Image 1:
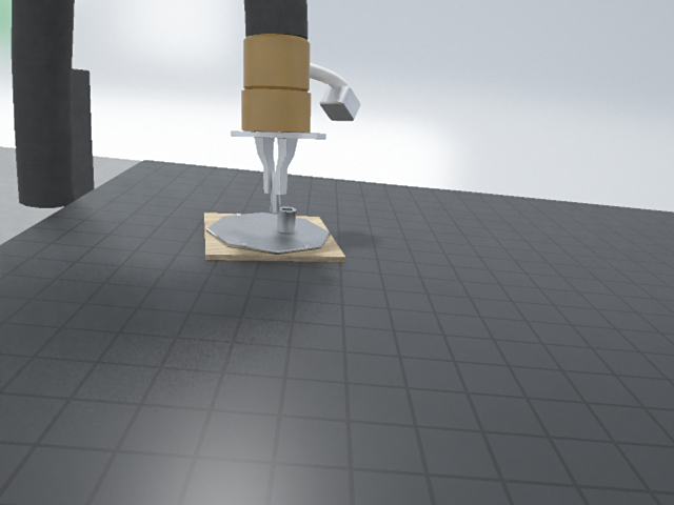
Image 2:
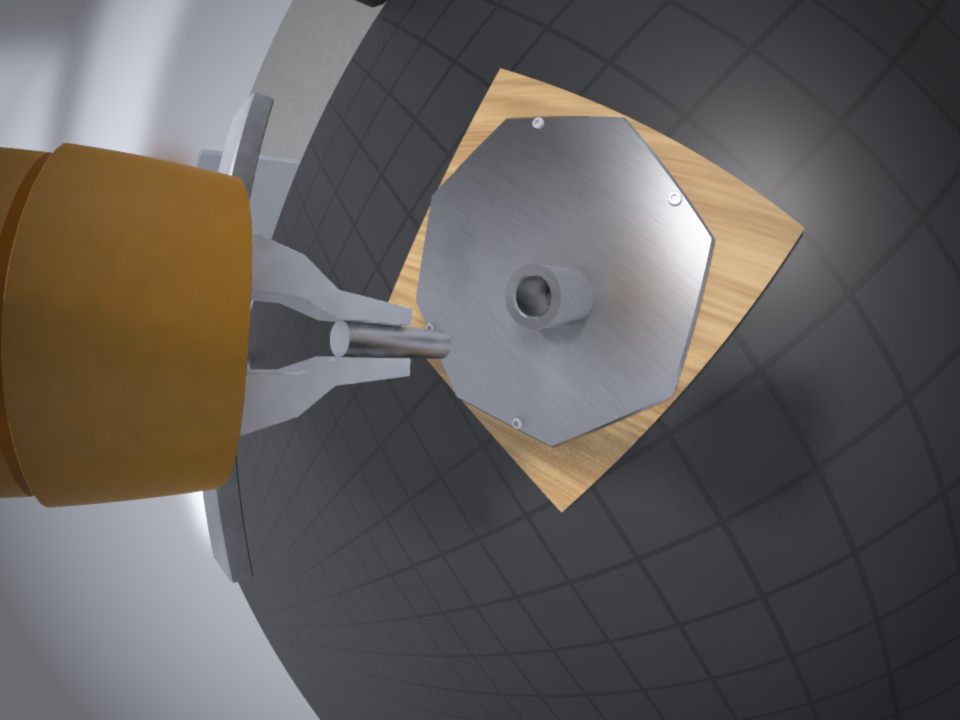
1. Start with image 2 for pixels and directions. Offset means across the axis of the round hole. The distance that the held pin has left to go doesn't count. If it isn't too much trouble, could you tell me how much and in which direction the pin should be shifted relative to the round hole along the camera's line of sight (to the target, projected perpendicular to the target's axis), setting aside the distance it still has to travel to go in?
33.1 mm toward the camera

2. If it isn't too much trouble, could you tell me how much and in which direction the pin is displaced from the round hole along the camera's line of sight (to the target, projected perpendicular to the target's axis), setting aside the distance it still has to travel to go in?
33.1 mm away from the camera

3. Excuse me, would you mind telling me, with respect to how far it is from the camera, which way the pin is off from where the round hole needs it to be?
Too far from the camera

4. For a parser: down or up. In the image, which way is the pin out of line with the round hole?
down

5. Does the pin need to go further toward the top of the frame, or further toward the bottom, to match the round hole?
Further toward the top

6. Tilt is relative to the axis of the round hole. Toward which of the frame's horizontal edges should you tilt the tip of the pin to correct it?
Toward the top edge

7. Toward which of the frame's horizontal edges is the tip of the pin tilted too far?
Toward the bottom edge

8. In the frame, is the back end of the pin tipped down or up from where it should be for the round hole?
up

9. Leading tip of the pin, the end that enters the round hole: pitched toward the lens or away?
Away

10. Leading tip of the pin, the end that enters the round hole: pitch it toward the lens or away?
Toward the lens

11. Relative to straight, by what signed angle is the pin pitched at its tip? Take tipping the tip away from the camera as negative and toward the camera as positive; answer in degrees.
-4°
